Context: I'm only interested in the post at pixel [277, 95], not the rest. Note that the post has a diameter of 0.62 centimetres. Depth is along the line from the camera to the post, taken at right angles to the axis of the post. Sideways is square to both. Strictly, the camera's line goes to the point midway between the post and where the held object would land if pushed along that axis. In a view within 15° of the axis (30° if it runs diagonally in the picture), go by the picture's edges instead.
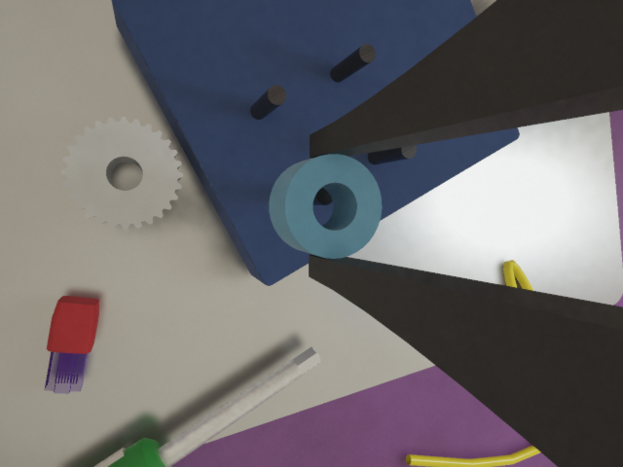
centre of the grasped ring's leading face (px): (313, 206)
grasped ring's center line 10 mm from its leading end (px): (325, 206)
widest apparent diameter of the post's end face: 20 px
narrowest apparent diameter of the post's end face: 18 px
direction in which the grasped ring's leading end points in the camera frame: [-0.34, -0.05, 0.94]
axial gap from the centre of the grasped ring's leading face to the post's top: 4.9 mm
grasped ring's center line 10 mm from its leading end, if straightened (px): (325, 206)
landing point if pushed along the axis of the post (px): (308, 206)
